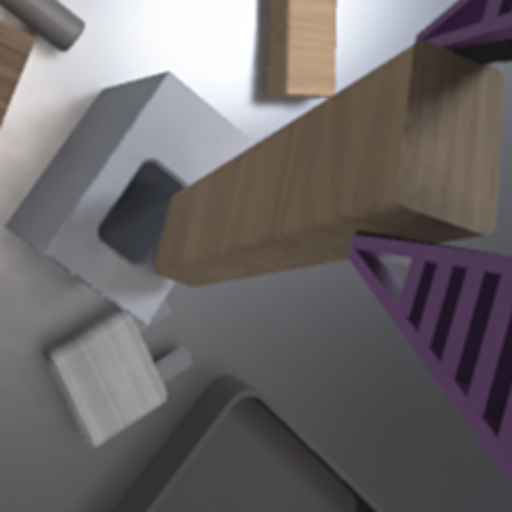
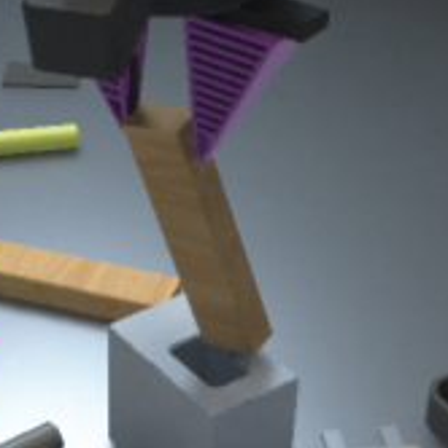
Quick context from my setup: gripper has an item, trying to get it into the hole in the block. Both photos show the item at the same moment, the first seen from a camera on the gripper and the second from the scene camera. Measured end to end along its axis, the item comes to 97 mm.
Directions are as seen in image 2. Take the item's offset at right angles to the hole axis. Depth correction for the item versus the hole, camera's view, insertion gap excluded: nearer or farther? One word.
nearer

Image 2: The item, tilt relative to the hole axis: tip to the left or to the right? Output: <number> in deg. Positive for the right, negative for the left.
17.6

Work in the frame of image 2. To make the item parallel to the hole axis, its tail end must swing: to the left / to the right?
right

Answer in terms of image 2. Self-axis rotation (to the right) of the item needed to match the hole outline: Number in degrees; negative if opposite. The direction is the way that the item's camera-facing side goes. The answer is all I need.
-15.5

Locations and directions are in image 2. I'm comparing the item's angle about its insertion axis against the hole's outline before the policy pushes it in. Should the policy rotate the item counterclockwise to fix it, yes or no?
No.
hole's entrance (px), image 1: [144, 212]
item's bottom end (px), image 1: [184, 240]
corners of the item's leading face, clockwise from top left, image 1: [172, 193], [215, 208], [197, 289], [152, 273]
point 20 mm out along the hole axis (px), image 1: [177, 220]
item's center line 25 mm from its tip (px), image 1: [221, 225]
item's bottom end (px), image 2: [237, 336]
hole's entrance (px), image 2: [208, 359]
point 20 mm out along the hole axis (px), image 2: [210, 315]
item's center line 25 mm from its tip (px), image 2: [218, 284]
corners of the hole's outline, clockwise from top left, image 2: [166, 348], [203, 332], [251, 371], [213, 388]
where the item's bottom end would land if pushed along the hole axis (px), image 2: [236, 347]
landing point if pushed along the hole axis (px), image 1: [176, 237]

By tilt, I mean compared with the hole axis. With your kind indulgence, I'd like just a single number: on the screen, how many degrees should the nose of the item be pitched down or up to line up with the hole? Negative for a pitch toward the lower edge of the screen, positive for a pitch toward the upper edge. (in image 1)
+14.0°

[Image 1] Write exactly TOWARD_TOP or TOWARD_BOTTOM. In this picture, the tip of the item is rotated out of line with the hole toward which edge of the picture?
TOWARD_BOTTOM

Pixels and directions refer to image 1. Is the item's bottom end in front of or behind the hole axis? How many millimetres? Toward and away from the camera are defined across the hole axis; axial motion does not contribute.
11.8 mm behind

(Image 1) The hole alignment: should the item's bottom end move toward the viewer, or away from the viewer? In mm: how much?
11.8 mm toward
